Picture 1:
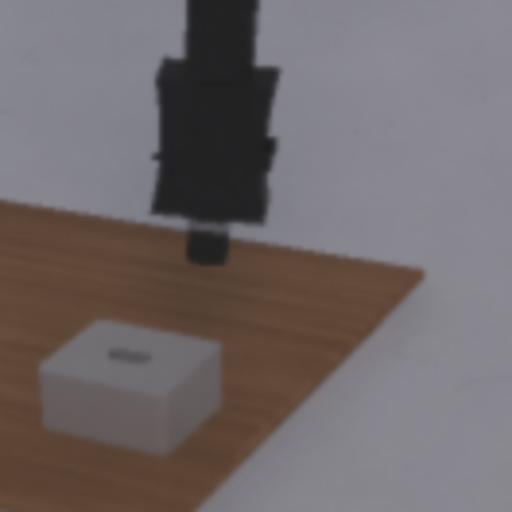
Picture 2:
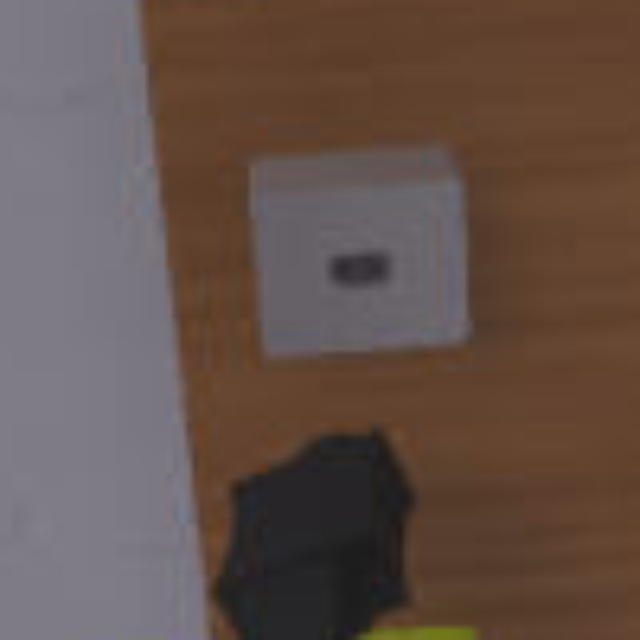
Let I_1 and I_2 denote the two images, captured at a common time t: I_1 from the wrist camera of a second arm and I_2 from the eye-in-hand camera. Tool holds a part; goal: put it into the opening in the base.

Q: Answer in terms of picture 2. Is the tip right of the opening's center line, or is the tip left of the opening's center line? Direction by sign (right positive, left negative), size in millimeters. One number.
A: -4.9
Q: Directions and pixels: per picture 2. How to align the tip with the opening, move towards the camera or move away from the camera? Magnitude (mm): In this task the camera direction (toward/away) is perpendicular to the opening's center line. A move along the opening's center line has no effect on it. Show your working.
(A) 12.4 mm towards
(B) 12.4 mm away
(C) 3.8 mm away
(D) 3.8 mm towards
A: Picture 2: tip at [326, 448], opening at [361, 270]
Picture 1: tip at [206, 261], opening at [129, 356]
Let g be the gap along the axis, d the offset away from picture 2's camera, and s the offset to the right in picture 2
s ≈ -4.9 mm
In picture 2 it looks 14.3 mm out along the axis: 0.43 g + 0.9 d + 0.03 s = 14.3
In picture 1 it looks 10.6 mm out along the axis: 0.9 g + 0.38 d + 0.21 s = 10.6
Solving: g = 7.7 mm, d = 12.4 mm
Final answer: A
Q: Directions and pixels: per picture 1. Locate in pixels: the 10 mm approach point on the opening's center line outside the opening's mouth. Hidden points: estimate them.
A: [124, 276]
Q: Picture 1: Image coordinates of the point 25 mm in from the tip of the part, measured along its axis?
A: [220, 51]
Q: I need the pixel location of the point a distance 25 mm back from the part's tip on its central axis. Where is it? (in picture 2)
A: [310, 615]
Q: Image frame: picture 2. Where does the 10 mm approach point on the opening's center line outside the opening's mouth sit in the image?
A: [370, 323]
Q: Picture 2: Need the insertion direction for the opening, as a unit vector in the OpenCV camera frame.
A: [-0.05, -0.52, 0.85]
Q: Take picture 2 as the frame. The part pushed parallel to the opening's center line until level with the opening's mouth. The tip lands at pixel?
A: [322, 405]
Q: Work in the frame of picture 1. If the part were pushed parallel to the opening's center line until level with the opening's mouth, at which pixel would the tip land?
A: [208, 320]
